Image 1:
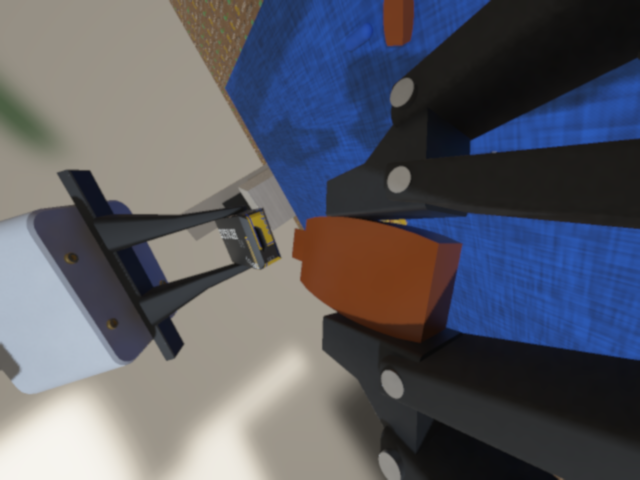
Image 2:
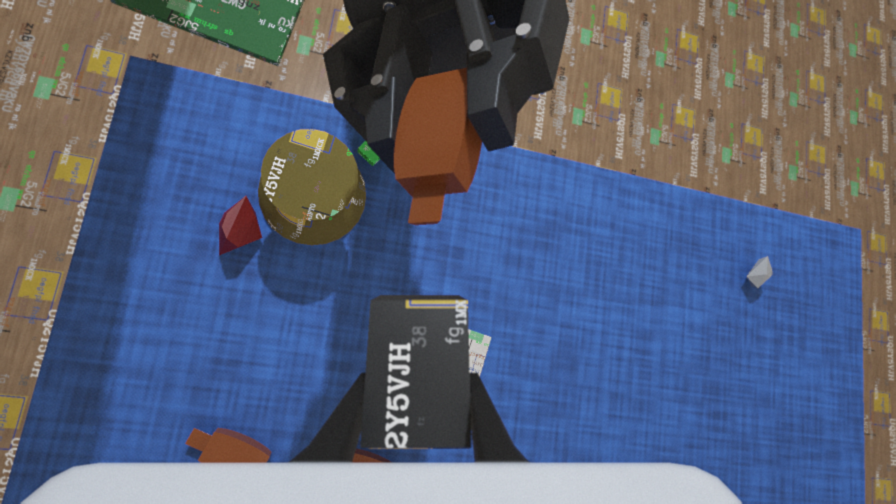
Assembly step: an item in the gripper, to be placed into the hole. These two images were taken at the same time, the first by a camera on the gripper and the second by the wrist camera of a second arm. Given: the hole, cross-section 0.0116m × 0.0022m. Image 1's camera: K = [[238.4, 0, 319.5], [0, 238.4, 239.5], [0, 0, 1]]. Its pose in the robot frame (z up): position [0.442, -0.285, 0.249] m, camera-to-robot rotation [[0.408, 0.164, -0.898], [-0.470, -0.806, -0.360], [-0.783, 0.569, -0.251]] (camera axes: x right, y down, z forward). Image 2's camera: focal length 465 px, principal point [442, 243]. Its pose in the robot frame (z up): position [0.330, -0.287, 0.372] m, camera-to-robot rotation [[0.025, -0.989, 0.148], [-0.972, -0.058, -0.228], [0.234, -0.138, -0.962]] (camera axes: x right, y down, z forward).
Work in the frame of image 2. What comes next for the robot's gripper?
Tilt the item's tail end 8° to the left and 3° away from the viewer, pivoting on its tip. Roll it 24° anticlockwise, as seen from its tail end. Shift the item 2 mm to the left and 1 mm toward the viewer. Then push it straight in.

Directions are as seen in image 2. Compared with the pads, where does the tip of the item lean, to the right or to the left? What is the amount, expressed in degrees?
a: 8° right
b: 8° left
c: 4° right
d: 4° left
b
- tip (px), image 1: [295, 242]
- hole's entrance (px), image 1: [261, 238]
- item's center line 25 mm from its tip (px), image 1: [341, 257]
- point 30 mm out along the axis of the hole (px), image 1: [299, 240]
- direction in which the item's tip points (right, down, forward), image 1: [-0.64, -0.17, 0.75]
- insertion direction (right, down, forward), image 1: [-0.64, -0.03, 0.77]
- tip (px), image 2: [425, 223]
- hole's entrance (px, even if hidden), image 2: [417, 298]
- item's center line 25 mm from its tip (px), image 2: [436, 154]
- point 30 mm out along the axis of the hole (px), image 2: [419, 205]
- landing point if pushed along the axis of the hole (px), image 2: [423, 299]
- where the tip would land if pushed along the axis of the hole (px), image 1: [265, 240]

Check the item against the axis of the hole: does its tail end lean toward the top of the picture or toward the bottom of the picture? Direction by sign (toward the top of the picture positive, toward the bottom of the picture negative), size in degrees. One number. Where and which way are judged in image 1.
-8

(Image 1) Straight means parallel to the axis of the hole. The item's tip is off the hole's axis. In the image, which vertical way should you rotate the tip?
Down
